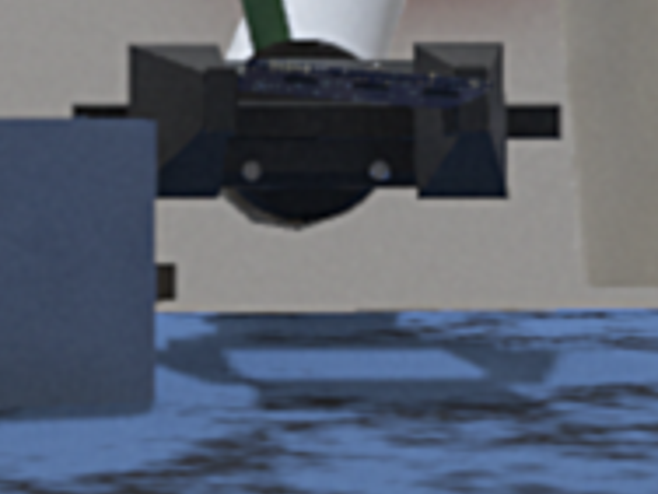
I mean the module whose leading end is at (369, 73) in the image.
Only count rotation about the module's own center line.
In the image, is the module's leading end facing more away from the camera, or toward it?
Toward

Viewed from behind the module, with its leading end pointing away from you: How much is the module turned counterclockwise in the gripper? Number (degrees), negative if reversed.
5.3
